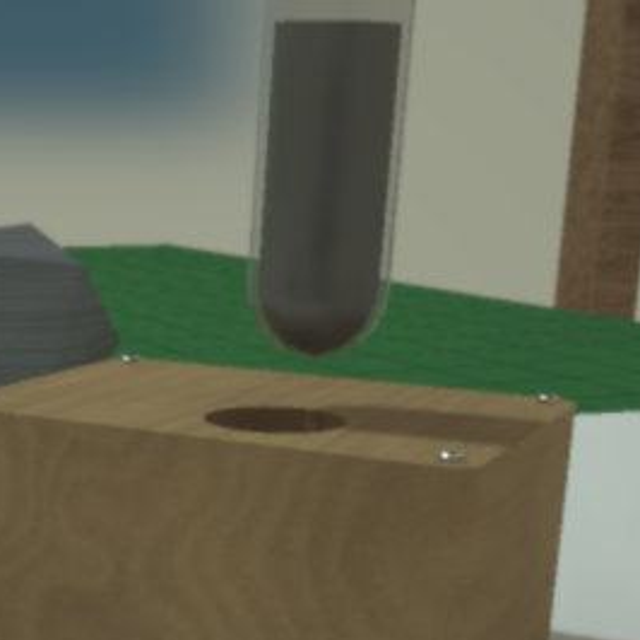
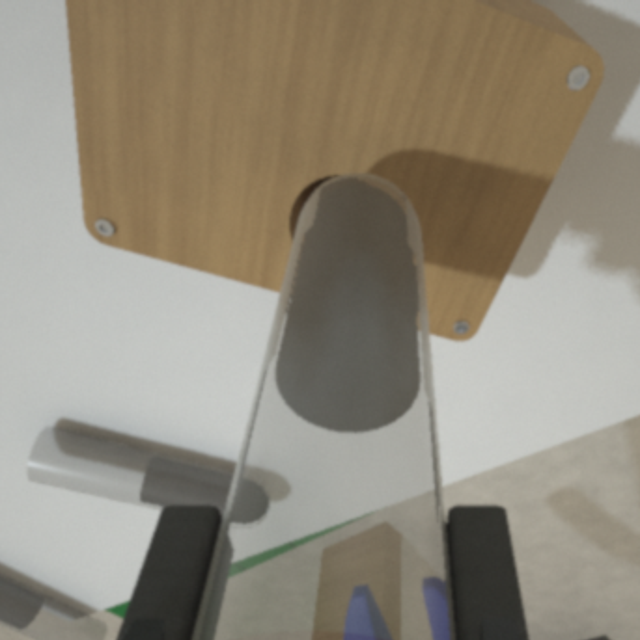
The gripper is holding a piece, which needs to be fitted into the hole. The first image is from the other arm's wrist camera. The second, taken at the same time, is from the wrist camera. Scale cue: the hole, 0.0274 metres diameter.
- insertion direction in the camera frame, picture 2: [0.02, -0.71, 0.70]
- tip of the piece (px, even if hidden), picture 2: x=361, y=214
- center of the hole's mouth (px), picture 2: x=342, y=230
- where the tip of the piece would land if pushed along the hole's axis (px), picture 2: x=363, y=195
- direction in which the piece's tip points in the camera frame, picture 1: [-0.02, 0.95, 0.32]
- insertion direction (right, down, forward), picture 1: [-0.01, 0.95, 0.30]
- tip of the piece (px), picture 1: x=312, y=355
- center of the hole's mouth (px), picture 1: x=274, y=419

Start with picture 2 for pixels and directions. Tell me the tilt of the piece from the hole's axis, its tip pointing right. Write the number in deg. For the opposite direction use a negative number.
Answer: -1.3

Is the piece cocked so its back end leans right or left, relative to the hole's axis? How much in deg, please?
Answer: right, 1.3°
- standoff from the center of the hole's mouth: 11 mm

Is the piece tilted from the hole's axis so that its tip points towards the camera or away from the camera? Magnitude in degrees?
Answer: towards, 0.8°

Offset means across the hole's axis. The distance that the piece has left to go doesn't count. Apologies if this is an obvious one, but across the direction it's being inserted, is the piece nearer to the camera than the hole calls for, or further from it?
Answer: nearer
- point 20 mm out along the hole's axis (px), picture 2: x=335, y=268
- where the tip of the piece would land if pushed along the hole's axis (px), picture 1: x=309, y=412

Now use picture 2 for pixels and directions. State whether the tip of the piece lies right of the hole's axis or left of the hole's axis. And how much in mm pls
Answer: right, 4 mm

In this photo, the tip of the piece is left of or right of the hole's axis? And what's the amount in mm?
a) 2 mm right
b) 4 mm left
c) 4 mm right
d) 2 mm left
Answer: c
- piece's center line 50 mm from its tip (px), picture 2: x=351, y=343
